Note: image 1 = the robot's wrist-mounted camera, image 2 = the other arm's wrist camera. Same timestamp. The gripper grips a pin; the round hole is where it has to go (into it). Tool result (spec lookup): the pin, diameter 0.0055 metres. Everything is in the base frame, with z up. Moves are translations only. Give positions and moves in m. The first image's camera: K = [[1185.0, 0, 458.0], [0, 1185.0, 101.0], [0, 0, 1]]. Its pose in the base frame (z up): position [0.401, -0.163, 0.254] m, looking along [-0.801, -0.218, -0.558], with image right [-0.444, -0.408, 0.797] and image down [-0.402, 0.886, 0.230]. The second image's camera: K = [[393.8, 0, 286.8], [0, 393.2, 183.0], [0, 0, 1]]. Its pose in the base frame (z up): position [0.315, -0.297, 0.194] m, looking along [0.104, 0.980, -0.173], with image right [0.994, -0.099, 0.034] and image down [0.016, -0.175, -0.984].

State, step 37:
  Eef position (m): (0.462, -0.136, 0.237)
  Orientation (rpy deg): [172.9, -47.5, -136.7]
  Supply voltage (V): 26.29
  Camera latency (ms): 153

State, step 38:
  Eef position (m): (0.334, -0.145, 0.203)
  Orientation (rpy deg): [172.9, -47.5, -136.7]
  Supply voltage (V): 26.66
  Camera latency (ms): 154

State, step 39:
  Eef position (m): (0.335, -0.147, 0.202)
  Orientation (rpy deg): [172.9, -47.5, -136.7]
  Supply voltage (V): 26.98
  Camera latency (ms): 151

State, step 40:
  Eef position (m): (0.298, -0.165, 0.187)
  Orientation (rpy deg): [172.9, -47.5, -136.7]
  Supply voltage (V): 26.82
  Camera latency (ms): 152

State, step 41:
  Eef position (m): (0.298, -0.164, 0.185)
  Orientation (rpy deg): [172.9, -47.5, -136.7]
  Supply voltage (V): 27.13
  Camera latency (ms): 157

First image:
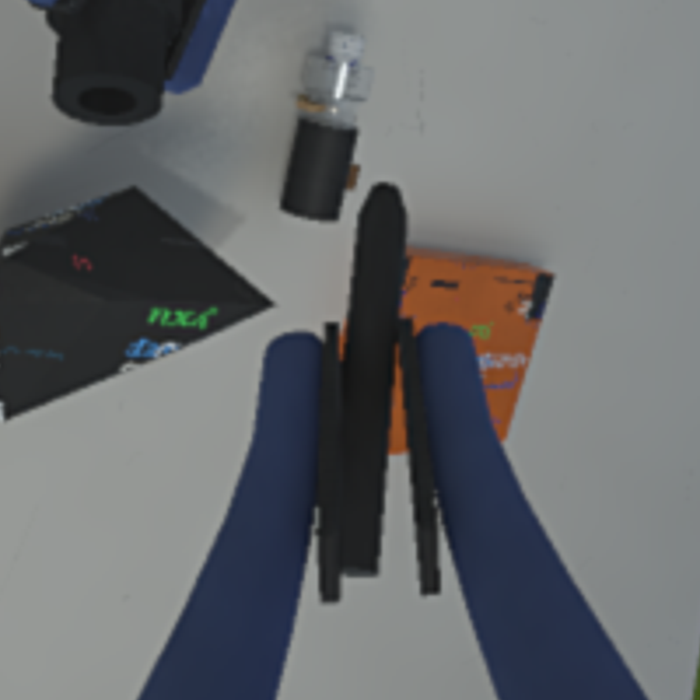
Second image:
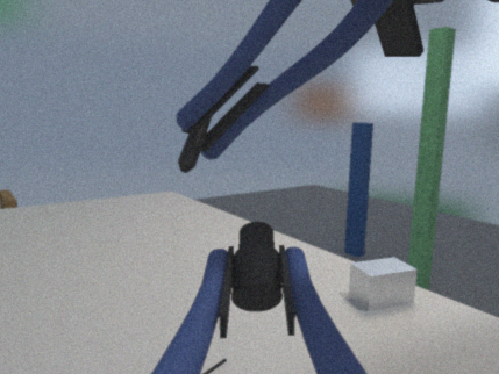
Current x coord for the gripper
0.298 m

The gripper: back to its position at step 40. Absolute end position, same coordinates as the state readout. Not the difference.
(0.298, -0.165, 0.187)
